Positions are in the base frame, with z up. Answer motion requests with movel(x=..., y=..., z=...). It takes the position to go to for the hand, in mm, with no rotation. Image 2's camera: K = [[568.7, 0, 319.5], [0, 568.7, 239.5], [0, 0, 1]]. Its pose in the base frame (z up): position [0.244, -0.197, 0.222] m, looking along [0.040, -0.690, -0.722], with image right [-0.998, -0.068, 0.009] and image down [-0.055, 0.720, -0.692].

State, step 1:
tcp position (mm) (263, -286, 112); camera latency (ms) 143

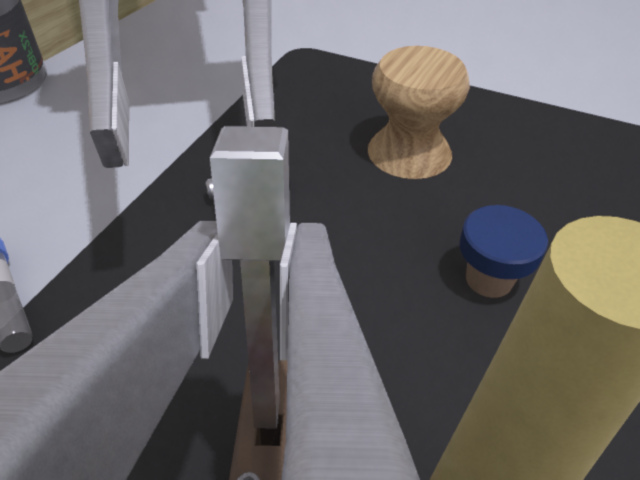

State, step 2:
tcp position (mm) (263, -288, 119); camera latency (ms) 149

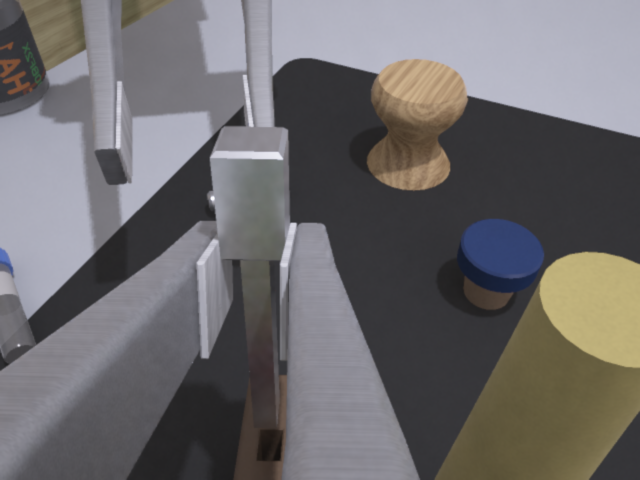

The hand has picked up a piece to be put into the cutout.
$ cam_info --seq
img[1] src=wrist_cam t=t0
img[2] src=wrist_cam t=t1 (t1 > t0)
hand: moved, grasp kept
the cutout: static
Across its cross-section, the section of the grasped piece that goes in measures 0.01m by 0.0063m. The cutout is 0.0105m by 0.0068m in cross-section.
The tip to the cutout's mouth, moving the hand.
movel(x=262, y=-283, z=111)

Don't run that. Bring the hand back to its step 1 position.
movel(x=263, y=-286, z=112)

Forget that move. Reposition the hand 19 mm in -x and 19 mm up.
movel(x=244, y=-288, z=138)
